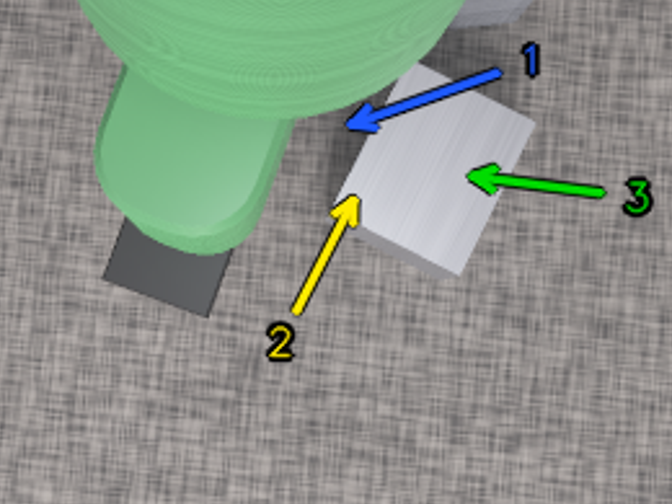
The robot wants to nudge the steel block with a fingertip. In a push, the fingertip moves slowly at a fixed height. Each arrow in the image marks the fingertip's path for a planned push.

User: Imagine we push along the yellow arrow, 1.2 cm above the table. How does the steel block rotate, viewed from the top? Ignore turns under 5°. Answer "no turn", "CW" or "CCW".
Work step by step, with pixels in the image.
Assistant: The push goes from (296, 310) to (353, 200).
In the image, it goes mostly up.
The center of mass is at (425, 173).
The push's line passes left of the center of mass.
Pushing up, left of the center of mass, turns it clockwise.
Answer: CW
